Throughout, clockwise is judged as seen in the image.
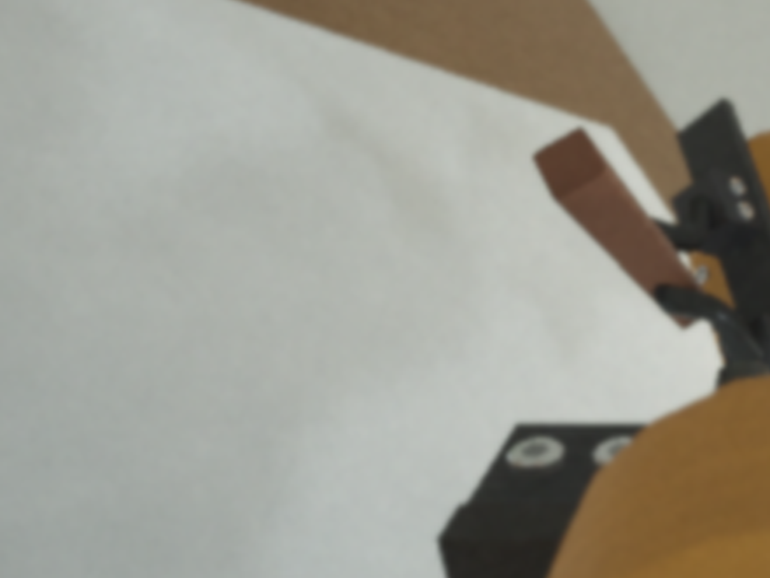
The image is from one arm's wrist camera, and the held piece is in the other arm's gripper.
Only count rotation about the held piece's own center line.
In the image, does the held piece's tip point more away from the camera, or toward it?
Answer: Toward
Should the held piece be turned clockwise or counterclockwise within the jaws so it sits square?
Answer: Clockwise
